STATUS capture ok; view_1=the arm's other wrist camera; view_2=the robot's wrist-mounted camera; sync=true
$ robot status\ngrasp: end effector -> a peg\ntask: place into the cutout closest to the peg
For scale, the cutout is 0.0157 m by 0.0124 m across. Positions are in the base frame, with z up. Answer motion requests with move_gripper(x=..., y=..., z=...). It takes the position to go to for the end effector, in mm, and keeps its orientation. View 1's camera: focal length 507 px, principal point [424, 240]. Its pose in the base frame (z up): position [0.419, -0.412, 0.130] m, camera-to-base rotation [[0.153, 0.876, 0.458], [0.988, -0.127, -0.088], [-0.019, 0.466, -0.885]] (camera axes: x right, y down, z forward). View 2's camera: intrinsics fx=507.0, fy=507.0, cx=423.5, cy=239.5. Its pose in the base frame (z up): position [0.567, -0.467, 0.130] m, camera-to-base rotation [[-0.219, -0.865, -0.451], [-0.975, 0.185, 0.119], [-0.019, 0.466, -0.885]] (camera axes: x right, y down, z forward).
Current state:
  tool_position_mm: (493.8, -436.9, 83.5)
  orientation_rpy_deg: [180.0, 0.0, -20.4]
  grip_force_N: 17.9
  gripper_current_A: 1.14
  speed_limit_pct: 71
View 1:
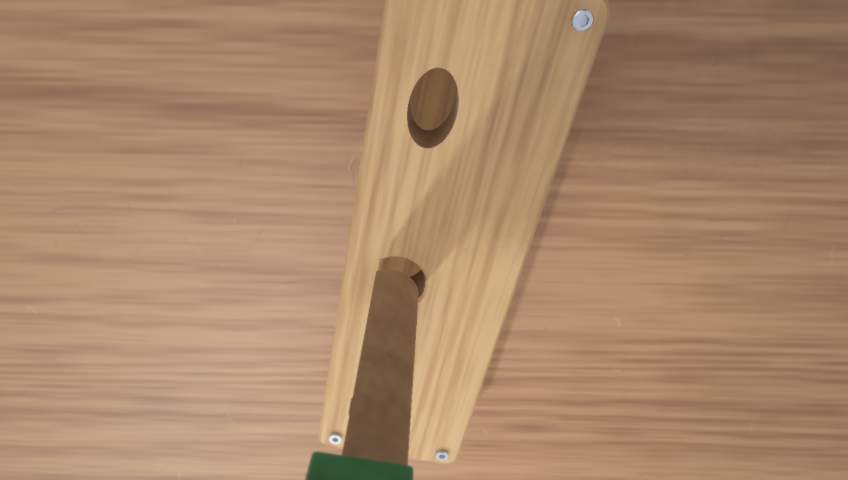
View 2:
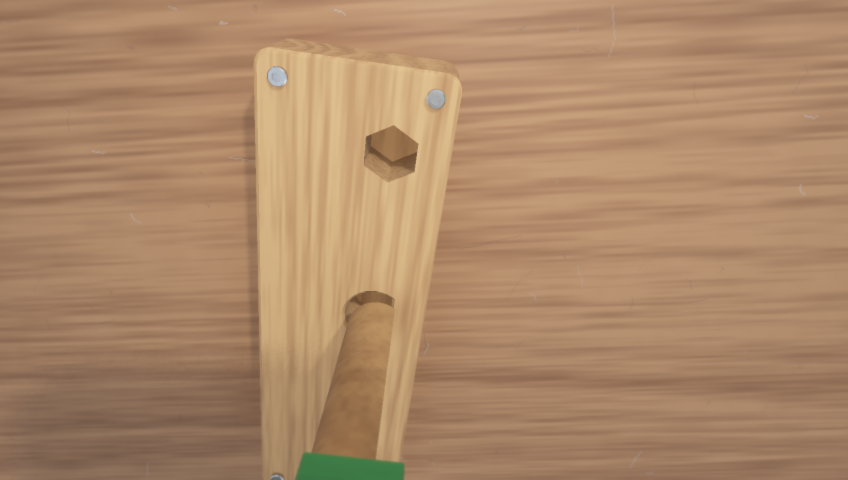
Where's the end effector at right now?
(493.8, -436.9, 83.5)
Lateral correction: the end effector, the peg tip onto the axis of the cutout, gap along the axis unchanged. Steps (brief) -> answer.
Now at (493.8, -436.9, 83.5)
Move by (0.2, 1.4, 0.0)
x: 493.8 + 0.2 = 494.0
y: -436.9 + 1.4 = -435.5
z: 83.5 + 0.0 = 83.5
Answer: move_gripper(x=494.0, y=-435.5, z=83.5)
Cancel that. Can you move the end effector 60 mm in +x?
move_gripper(x=553.8, y=-436.9, z=83.5)
